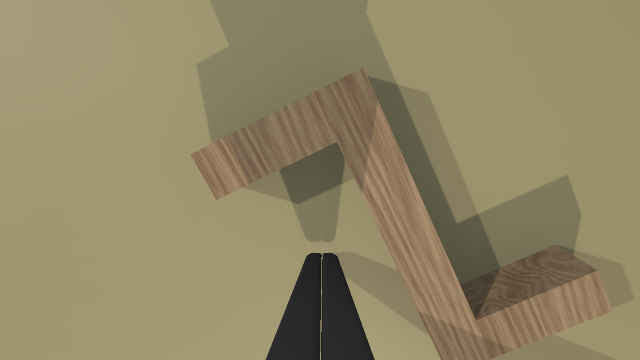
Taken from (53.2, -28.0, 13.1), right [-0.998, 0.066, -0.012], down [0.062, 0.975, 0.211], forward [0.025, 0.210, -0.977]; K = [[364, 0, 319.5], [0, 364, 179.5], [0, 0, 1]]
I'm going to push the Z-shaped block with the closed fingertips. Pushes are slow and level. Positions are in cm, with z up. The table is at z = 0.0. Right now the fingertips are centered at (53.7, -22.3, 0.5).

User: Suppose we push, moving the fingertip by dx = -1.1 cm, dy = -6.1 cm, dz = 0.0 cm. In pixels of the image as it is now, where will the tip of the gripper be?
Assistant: (344, 87)

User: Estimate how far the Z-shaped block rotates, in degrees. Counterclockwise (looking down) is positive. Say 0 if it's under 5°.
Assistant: -15
